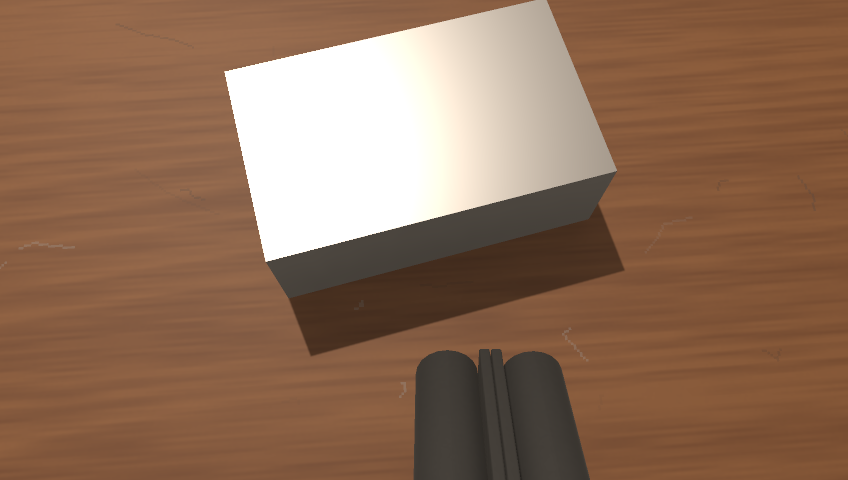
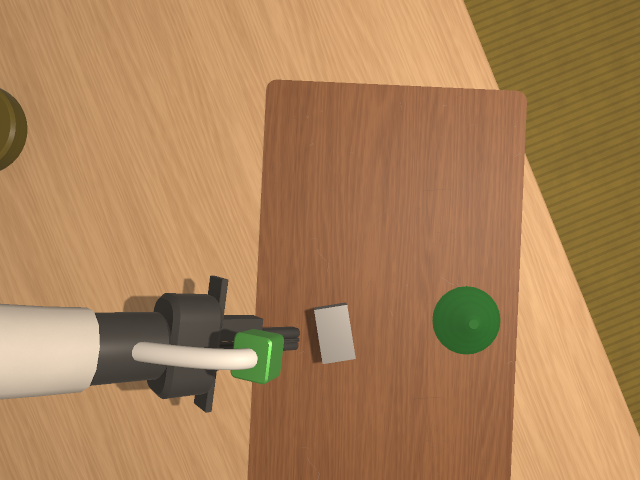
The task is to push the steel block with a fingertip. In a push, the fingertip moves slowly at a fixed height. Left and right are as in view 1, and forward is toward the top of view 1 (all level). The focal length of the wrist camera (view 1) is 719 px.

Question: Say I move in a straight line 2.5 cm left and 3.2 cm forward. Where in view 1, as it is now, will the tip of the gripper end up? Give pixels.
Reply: [330, 191]

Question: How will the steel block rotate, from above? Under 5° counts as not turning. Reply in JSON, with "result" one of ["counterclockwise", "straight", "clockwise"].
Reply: {"result": "clockwise"}
